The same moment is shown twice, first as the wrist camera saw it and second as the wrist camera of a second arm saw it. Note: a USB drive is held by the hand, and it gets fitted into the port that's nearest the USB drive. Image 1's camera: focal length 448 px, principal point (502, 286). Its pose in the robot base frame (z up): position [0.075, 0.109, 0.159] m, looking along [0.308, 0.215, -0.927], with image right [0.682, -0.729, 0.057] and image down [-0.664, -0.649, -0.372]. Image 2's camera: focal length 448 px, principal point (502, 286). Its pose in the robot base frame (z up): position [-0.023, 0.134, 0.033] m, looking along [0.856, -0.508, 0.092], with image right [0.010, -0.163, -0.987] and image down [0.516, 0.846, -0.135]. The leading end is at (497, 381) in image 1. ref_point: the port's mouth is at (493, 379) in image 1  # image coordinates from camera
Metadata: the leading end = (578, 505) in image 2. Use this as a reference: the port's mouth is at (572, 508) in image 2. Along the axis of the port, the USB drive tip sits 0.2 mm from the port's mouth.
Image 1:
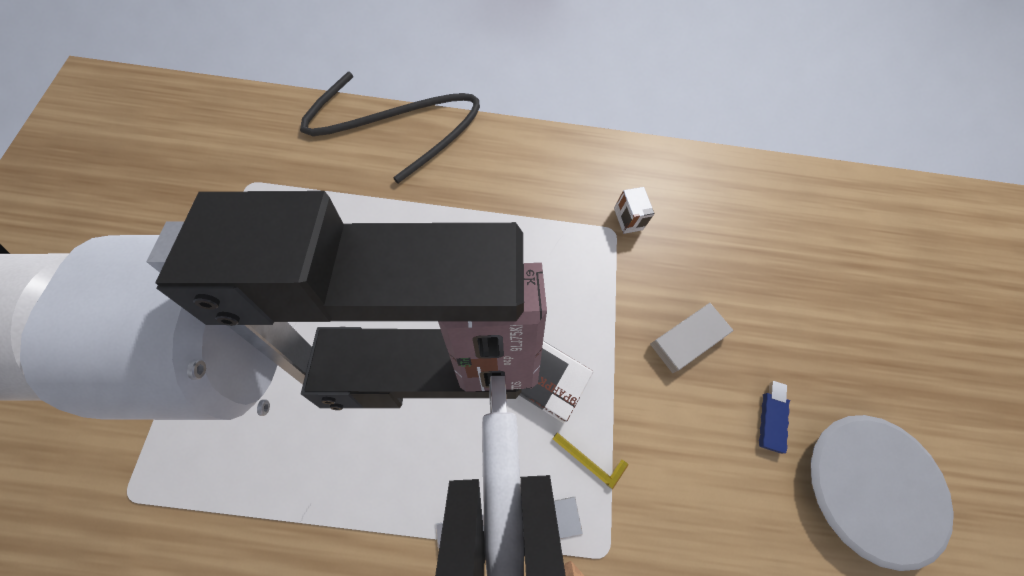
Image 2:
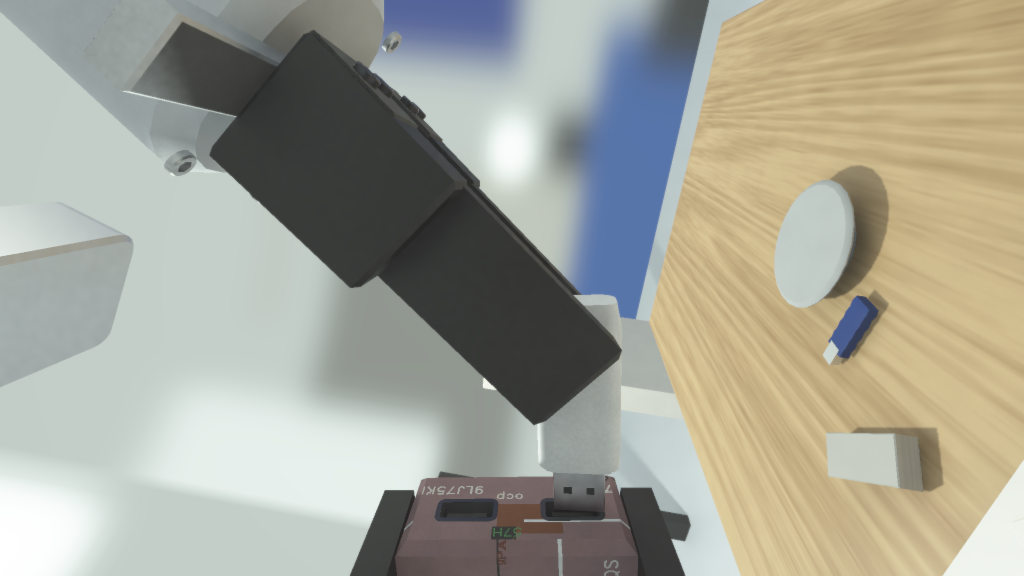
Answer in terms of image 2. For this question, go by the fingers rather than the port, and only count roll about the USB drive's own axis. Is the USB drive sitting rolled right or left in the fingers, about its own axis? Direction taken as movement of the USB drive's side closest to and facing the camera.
Left
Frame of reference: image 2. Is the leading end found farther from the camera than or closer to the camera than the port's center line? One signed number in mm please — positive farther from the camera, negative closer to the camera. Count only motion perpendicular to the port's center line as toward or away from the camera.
1.3
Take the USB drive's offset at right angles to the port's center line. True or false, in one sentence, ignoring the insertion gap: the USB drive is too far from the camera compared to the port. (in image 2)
True, it is too far from the camera.
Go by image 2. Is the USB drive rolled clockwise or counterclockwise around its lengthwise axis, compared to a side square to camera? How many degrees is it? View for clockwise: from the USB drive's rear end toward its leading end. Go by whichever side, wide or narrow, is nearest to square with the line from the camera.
Counterclockwise, 1.5°
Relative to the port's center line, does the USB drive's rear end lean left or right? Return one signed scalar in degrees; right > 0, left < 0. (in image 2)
0.0
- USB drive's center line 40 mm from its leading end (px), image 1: (502, 525)
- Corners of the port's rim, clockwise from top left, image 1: (483, 372), (501, 372), (502, 385), (485, 386)
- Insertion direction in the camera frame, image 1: [-0.04, -0.86, 0.51]
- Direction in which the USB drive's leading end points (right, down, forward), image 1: [-0.04, -0.86, 0.51]
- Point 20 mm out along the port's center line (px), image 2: (570, 434)
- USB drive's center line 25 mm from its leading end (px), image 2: (578, 411)
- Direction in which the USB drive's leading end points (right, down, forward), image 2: [0.05, 0.97, 0.23]
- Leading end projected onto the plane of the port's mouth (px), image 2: (578, 505)
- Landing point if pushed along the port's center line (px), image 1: (496, 381)
